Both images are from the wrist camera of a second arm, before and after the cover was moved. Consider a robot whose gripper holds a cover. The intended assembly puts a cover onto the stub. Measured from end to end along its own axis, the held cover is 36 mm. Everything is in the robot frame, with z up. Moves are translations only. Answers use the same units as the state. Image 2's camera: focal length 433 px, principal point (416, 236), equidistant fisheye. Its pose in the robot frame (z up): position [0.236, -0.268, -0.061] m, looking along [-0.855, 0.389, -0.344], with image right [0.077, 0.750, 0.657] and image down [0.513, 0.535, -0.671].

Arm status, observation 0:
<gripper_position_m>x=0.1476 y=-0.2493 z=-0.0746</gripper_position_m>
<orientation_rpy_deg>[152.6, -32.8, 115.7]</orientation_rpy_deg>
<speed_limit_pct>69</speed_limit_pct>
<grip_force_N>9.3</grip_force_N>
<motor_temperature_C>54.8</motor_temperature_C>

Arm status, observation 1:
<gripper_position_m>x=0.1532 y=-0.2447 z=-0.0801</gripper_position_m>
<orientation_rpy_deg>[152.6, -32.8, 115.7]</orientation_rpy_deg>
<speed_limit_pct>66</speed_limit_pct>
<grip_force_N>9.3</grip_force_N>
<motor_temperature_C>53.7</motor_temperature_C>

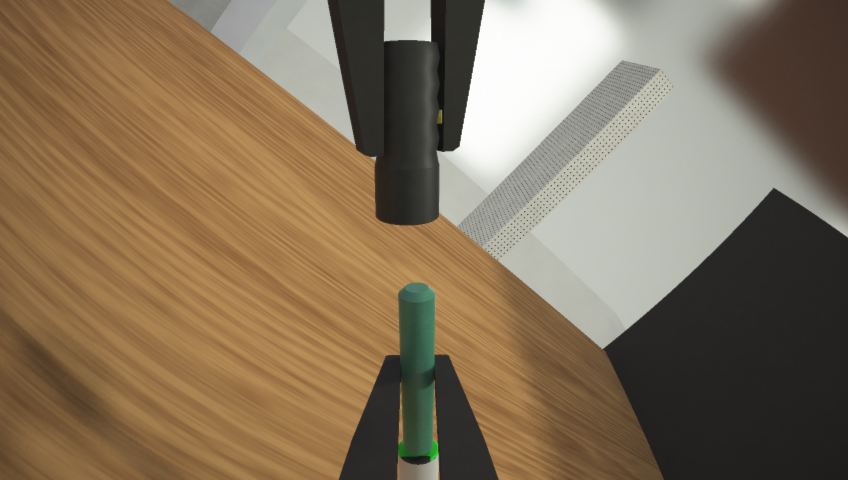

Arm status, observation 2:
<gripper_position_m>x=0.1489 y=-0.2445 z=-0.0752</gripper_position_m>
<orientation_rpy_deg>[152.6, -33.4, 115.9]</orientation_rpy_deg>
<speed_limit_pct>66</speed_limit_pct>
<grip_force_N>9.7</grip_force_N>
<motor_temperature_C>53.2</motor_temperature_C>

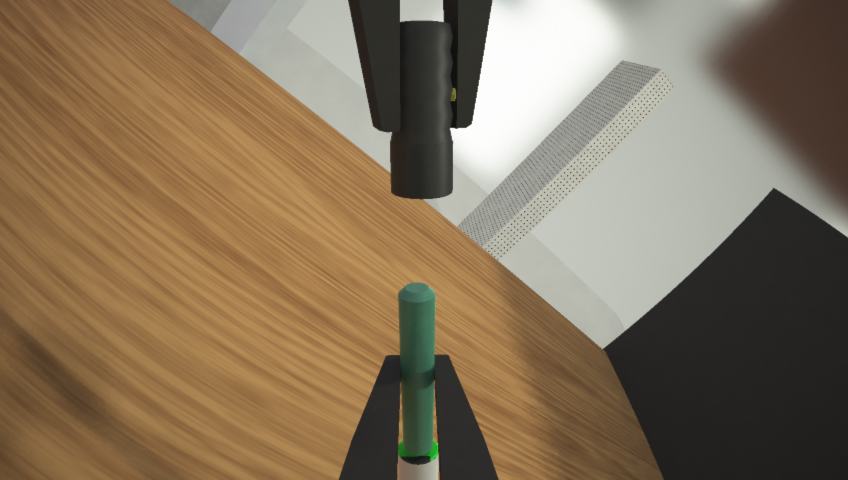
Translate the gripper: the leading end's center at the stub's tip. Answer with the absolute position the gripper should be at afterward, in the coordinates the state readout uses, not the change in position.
x=0.1530 y=-0.2304 z=-0.0935

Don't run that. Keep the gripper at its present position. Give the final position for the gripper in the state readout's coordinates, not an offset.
x=0.1489 y=-0.2445 z=-0.0752

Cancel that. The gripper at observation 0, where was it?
x=0.1476 y=-0.2493 z=-0.0746

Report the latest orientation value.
[152.6, -33.4, 115.9]
